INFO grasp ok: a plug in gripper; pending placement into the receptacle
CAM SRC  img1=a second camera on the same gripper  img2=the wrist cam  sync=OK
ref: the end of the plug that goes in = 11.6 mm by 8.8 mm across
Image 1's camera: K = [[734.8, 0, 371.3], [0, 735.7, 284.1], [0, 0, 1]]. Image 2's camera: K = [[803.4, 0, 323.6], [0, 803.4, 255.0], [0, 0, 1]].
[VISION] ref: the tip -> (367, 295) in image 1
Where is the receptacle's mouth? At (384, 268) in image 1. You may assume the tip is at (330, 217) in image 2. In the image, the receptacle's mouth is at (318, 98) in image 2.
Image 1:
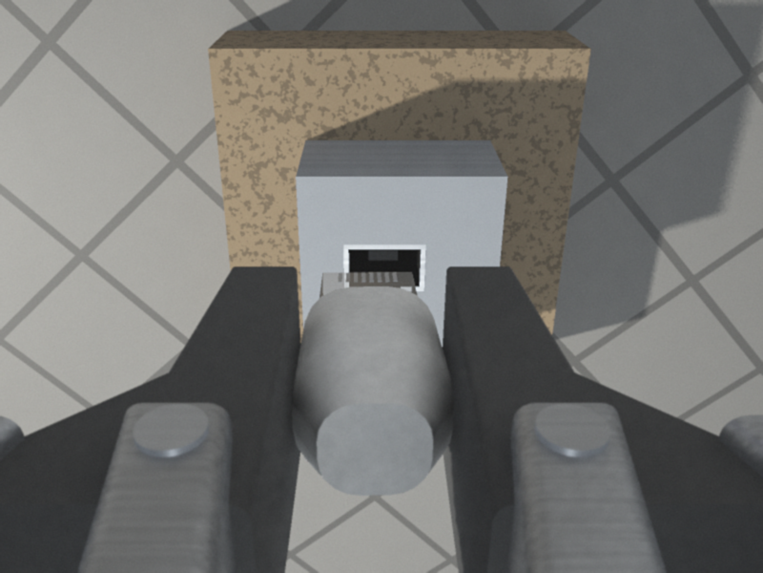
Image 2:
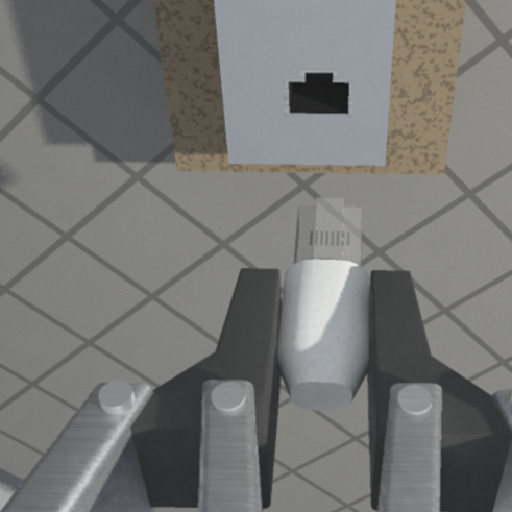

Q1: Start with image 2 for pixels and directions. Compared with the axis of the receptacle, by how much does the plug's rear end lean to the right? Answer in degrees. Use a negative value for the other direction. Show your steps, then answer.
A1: Tip at (330, 217)
30 mm back along its center line: (323, 354)
If it were straight, that would be at (327, 336)
The difference has a component of 3.5 px to the left
At about 6.28 px/mm, that's 3.5 / 6.28 = 0.6 mm
Its rear end leans asin(0.6 / 30) = 1° that way, so its tip points to the right
So: -1

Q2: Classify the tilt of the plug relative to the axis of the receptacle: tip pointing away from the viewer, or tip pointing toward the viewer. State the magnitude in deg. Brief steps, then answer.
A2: Tip at (330, 217)
30 mm back along its center line: (323, 354)
If it were straight, that would be at (327, 336)
The difference has a component of 19.8 px away from the viewer
At about 4.25 px/mm, that's 19.8 / 4.25 = 4.7 mm
Its rear end leans asin(4.7 / 30) = 9° that way, so its tip points toward the viewer
So: 9 degrees toward

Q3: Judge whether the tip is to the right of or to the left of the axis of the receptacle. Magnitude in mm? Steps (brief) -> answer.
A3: Tip at (330, 217), receptacle at (318, 98)
Gap along the axis ≈ 26.8 mm
Pushed straight in, it lands at (331, 138)
Its miss has a component of 14.4 px to the right
Scale that way ≈ 4.84 px/mm
Offset = 14.4 / 4.84 = 3.0 mm
So: 3.0 mm right

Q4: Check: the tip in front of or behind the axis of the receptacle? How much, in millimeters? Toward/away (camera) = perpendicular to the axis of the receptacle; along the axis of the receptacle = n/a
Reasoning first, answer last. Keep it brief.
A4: Image 2: tip at (330, 217), receptacle at (318, 98)
Image 1: tip at (367, 295), receptacle at (384, 268)
Let g be the gap along the axis, d the offset away from image 2's camera, and s the offset to the right in image 2
s ≈ 3.0 mm
In image 2 it looks 21.6 mm out along the axis: 0.5 g + 0.86 d - 0.02 s = 21.6
In image 1 it looks 3.5 mm out along the axis: 0.45 g - 0.89 d - 0.06 s = 3.5
Solving: g = 27.0 mm, d = 9.5 mm
So: 9.5 mm behind

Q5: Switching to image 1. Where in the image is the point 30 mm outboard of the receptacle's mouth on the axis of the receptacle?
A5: (387, 369)

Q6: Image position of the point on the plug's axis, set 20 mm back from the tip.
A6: (370, 360)

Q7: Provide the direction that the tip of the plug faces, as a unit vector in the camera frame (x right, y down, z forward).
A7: [-0.02, -0.33, 0.94]

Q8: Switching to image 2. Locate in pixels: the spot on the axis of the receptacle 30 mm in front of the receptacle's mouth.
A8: (314, 186)

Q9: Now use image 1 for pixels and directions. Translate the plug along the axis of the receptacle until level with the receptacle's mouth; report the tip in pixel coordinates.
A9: (368, 216)
